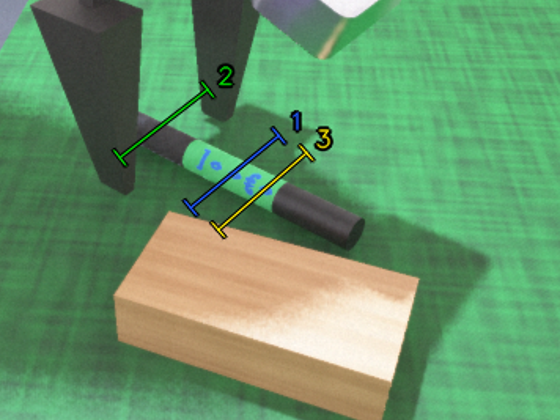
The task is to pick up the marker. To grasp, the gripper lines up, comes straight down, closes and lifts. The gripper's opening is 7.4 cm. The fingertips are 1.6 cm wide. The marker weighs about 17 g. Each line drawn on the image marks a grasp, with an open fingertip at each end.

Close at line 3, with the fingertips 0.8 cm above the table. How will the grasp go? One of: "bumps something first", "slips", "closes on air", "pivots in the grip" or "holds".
holds
